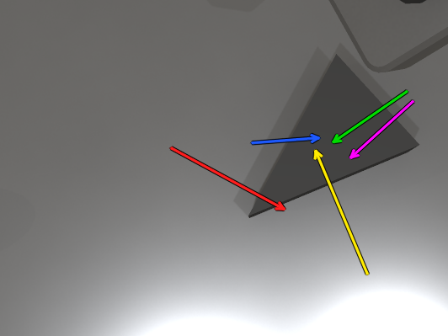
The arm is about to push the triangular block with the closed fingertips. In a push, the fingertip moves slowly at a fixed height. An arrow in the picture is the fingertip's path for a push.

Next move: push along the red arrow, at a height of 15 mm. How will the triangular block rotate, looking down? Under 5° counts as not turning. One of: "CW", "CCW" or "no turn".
CCW
